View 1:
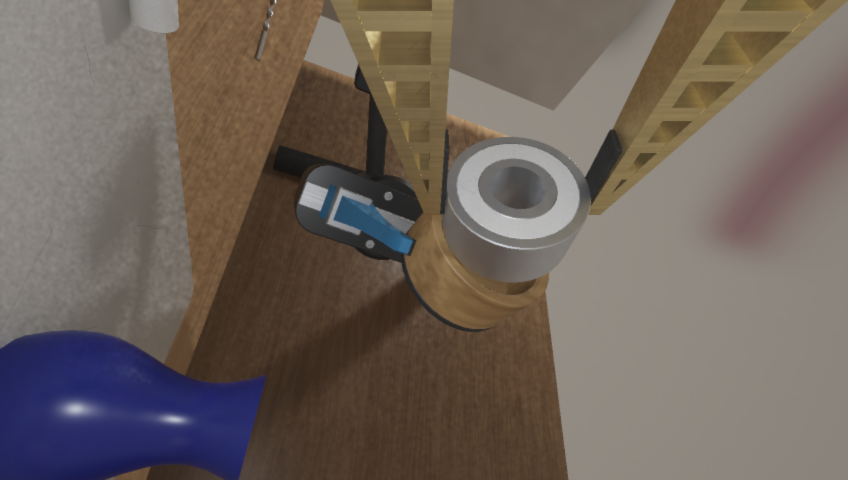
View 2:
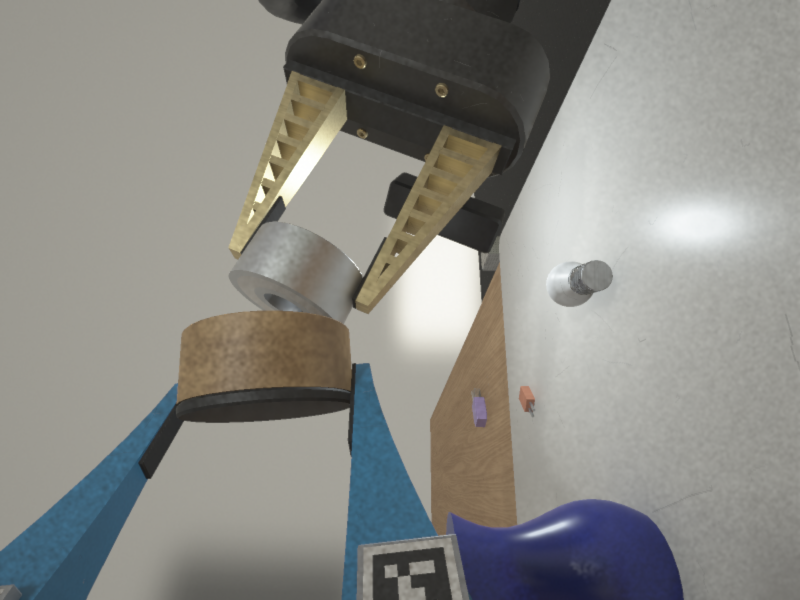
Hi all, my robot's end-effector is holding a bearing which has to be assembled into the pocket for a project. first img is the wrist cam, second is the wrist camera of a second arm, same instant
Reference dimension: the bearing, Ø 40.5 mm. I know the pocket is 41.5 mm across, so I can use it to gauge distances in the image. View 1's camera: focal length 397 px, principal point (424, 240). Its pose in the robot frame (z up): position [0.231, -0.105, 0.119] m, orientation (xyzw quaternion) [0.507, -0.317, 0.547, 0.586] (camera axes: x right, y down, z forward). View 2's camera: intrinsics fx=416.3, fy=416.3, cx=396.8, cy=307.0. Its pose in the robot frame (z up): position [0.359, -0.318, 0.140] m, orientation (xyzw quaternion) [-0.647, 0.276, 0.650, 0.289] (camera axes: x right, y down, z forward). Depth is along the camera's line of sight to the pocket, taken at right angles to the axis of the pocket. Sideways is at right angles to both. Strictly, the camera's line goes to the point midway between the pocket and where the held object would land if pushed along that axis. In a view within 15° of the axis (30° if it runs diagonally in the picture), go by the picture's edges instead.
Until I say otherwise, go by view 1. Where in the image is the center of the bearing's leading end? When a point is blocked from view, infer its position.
(505, 225)

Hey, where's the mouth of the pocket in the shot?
(494, 239)

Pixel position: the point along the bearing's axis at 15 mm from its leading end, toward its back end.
(514, 196)

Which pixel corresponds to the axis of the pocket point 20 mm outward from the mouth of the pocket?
(533, 206)

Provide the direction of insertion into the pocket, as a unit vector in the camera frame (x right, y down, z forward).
[-0.48, 0.52, 0.70]

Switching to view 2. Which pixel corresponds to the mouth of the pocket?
(270, 336)

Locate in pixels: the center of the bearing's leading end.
(284, 306)

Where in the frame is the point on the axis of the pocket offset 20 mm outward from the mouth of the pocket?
(270, 278)

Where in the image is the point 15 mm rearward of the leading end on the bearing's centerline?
(306, 270)

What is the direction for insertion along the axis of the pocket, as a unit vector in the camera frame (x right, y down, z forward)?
[0.10, 0.94, -0.32]

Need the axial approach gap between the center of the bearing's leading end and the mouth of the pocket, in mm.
11 mm

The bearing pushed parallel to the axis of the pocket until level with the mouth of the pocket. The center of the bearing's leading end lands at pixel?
(285, 337)

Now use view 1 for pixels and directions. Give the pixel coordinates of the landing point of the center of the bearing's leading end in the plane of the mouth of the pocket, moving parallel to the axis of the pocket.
(485, 242)

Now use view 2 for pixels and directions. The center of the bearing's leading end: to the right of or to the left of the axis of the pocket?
Right

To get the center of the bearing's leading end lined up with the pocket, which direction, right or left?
Left

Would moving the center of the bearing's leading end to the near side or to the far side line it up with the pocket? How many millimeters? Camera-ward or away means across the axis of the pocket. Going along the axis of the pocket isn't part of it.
Near side, 2 mm

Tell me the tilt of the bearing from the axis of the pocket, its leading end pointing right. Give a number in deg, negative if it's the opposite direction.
-29

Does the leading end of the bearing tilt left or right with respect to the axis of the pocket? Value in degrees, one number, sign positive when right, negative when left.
-29

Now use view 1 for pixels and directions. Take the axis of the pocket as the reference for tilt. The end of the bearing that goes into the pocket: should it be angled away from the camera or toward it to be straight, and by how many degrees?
Toward the camera, 24°

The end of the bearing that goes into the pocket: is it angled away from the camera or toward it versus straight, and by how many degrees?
Away from the camera, 24°
